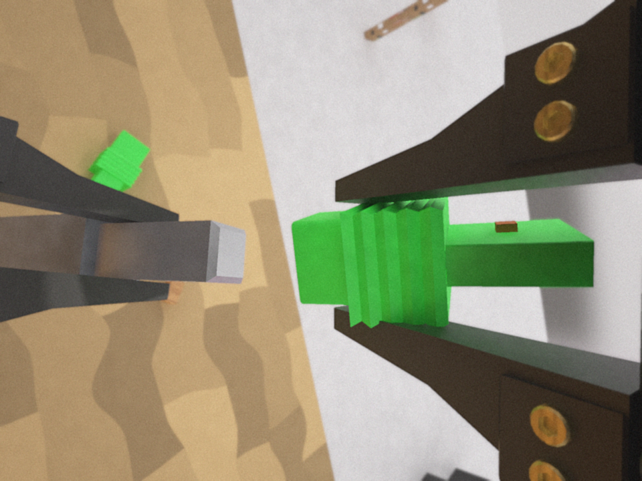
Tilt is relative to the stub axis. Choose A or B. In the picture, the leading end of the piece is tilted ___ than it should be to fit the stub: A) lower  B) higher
A

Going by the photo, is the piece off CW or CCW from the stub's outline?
It's off 19° CCW.

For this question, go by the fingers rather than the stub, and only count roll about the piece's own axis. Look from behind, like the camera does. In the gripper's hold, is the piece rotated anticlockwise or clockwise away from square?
It's rotated anticlockwise by 11 degrees.
